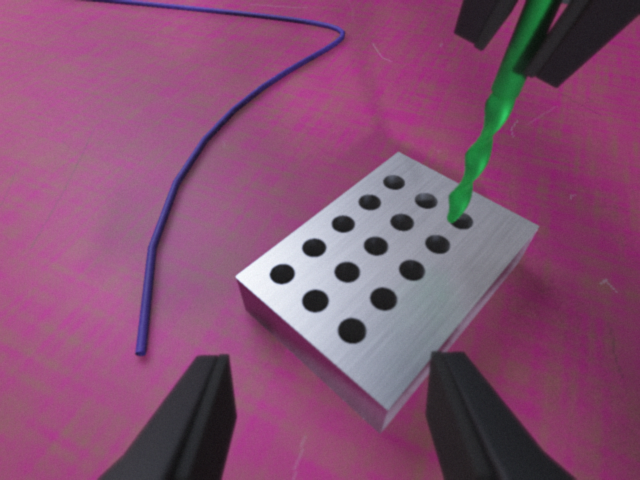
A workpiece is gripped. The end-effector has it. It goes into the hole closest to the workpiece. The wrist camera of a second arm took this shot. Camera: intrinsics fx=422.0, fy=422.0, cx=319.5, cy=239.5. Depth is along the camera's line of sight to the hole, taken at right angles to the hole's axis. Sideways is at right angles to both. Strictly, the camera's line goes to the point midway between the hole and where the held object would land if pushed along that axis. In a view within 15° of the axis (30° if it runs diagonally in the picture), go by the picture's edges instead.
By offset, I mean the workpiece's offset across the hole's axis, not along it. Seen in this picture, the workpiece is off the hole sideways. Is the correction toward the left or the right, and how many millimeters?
Toward the left, 1.3 mm
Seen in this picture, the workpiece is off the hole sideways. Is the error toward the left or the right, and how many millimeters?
Toward the right, 1.3 mm
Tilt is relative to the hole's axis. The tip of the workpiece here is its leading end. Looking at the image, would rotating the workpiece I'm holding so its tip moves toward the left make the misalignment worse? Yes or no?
Yes
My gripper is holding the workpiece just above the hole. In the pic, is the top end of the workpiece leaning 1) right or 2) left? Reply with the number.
1
